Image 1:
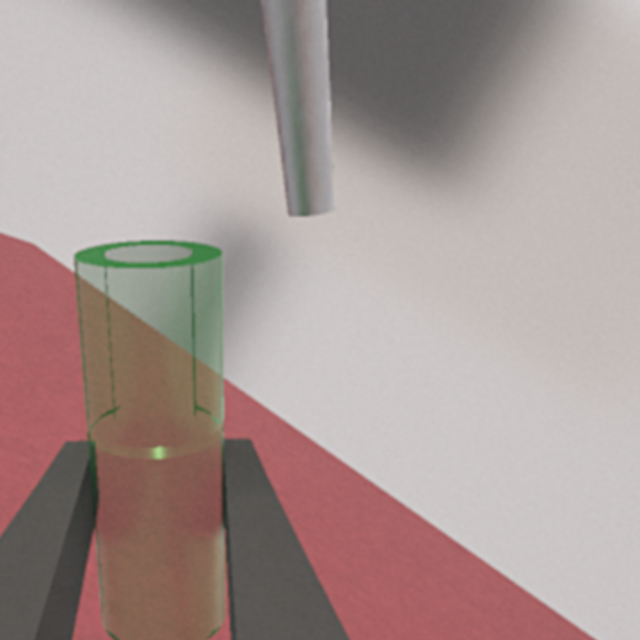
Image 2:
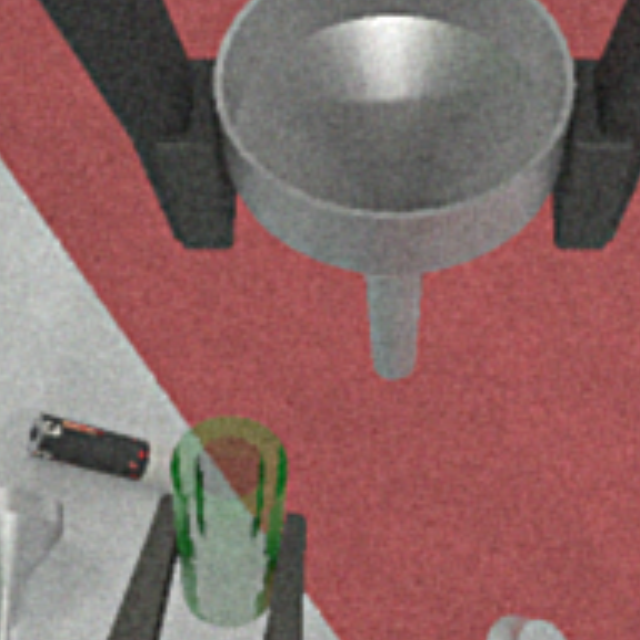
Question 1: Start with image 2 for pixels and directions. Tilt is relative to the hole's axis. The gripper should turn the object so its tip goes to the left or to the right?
So the tip goes to the left.
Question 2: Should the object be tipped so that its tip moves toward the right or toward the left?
Its tip should move toward the left.
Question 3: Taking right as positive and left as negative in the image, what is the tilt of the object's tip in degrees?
7°
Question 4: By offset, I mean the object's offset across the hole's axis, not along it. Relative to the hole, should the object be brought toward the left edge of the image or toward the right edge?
It should be brought toward the left edge.
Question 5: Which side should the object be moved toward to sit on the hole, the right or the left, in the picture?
left
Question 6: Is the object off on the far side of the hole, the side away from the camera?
Yes
